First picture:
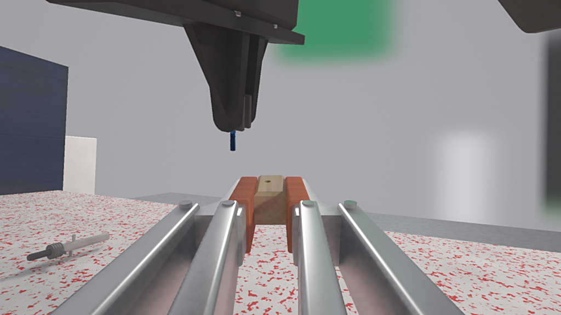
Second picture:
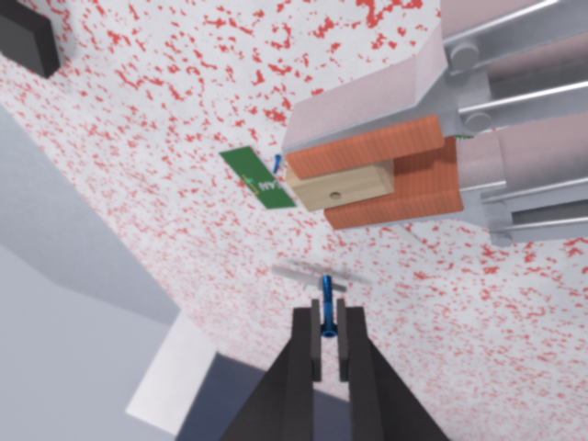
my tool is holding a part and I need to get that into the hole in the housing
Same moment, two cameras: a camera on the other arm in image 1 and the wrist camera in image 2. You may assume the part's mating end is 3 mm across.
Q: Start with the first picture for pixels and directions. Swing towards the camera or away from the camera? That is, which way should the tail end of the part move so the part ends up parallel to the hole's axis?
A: Away

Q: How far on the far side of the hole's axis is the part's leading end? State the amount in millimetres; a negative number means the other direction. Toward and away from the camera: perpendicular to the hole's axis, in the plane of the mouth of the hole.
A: 11.9

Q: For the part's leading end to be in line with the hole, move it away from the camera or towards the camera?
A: Towards
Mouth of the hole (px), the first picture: (267,181)
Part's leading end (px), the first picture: (232,150)
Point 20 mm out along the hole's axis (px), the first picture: (267,142)
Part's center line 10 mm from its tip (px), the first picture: (232,132)
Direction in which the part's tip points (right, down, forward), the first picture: [-0.07, 0.93, 0.36]
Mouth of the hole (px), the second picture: (335,196)
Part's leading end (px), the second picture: (327,277)
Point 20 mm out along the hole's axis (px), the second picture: (330,255)
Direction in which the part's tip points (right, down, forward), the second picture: [0.03, -0.70, 0.71]
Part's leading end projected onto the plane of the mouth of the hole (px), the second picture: (330,240)
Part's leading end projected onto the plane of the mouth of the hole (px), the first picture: (233,175)
